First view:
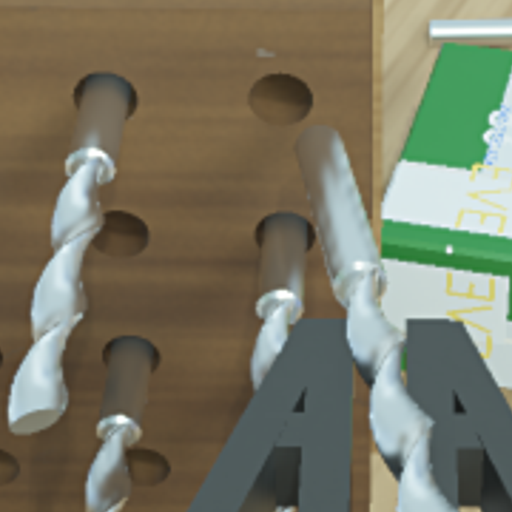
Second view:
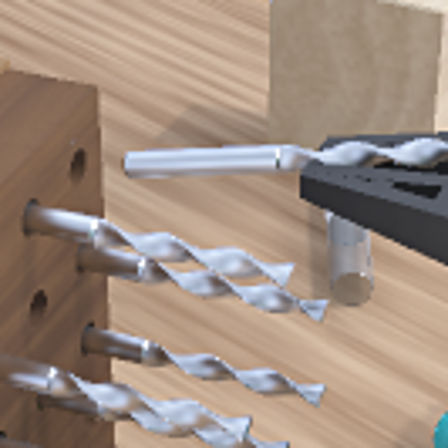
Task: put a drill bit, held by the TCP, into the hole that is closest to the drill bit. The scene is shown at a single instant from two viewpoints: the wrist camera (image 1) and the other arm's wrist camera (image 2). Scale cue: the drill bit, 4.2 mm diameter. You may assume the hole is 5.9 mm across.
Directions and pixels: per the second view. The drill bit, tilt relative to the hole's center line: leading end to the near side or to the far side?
Near side

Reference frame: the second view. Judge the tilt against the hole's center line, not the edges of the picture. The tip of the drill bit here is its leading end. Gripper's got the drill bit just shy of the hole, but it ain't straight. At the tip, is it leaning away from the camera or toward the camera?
Toward

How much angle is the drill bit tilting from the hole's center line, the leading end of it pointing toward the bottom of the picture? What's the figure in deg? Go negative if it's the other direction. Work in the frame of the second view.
13

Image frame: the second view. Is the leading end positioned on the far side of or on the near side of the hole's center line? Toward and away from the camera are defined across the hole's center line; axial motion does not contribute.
Far side

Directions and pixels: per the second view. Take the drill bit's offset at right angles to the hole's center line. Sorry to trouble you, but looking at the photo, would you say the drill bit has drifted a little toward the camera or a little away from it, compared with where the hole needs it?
away

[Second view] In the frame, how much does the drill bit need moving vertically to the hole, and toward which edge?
1.8 mm, toward the bottom edge

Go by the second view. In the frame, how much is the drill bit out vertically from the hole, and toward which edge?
1.8 mm, toward the top edge
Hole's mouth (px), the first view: [280, 99]
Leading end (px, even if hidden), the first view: [317, 144]
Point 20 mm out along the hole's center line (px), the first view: [268, 240]
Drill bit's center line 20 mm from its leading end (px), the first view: [352, 258]
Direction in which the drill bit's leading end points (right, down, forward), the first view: [-0.17, -0.43, 0.88]
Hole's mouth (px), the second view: [78, 167]
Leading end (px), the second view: [126, 165]
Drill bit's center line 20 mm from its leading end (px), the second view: [253, 160]
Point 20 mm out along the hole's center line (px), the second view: [198, 192]
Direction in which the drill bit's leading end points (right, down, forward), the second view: [-0.96, -0.02, 0.29]
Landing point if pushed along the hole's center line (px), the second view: [88, 157]
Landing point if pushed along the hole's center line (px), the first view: [320, 101]

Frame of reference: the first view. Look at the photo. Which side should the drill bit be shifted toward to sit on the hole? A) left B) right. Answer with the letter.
A

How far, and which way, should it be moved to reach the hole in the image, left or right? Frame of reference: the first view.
3.6 mm left

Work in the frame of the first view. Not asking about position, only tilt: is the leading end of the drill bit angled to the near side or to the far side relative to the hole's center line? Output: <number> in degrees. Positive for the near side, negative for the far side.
-10

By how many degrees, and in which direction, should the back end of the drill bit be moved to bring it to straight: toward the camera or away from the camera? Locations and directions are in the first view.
10°, away from the camera
